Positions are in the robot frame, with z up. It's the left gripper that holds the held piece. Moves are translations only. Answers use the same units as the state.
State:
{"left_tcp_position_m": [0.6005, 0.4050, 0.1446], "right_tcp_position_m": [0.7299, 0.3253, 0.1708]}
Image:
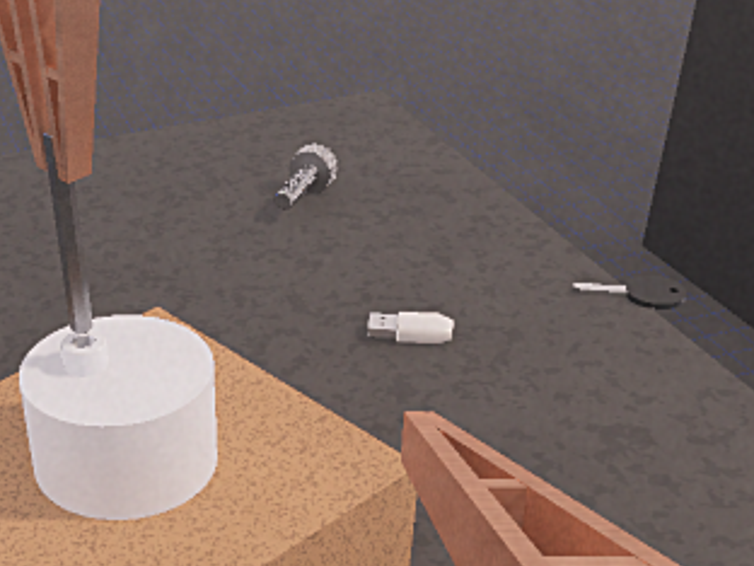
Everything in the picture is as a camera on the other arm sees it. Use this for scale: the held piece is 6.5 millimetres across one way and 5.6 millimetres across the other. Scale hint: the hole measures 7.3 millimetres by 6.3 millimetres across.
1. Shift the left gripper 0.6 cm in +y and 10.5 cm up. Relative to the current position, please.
[0.0000, 0.0060, 0.1050]
